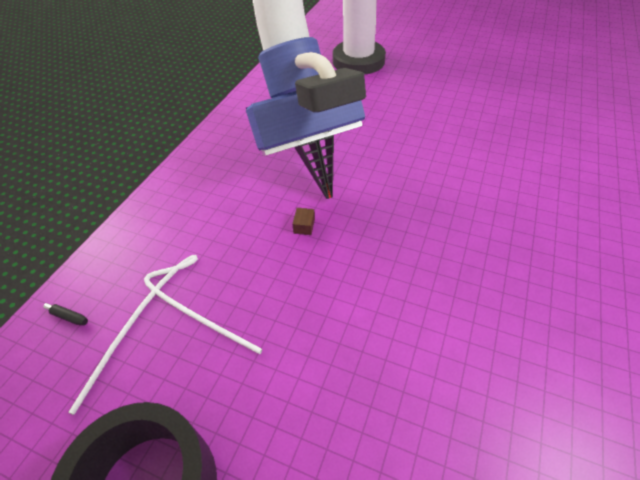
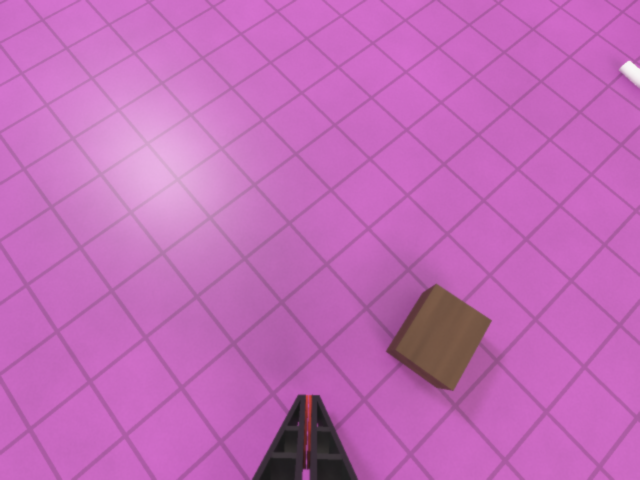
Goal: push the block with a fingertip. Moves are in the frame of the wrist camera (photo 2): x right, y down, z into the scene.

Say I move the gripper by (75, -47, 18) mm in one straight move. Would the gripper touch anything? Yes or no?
Yes
